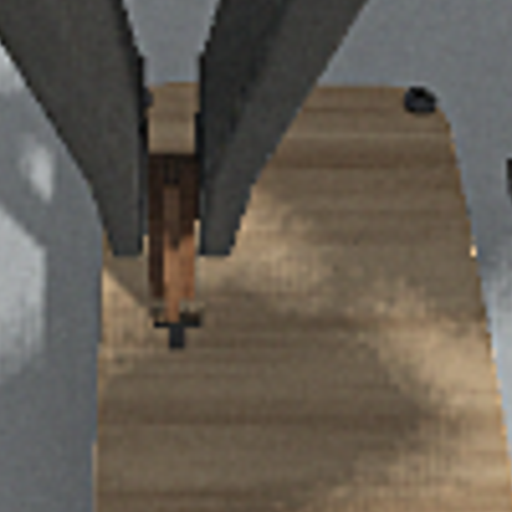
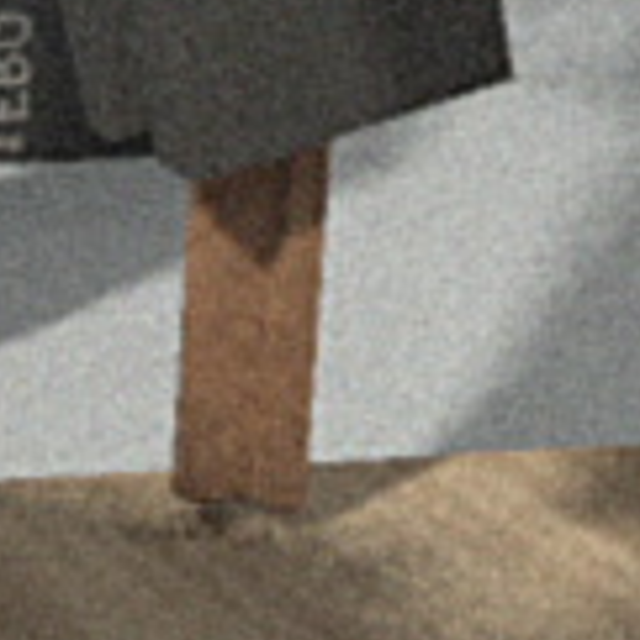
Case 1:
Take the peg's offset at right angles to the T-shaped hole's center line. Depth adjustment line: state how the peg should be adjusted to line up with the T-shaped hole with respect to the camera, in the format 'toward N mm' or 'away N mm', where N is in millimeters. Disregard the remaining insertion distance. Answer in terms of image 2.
toward 2.1 mm
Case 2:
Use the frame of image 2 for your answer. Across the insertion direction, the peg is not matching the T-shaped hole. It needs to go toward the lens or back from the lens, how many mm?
Toward the lens, 2.1 mm.
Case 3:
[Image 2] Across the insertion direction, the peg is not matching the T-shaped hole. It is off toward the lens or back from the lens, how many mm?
Back from the lens, 2.1 mm.
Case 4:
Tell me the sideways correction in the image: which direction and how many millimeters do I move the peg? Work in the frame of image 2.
Left, 2.5 mm
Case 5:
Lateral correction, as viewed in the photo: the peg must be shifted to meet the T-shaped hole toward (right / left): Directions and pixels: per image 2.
Left
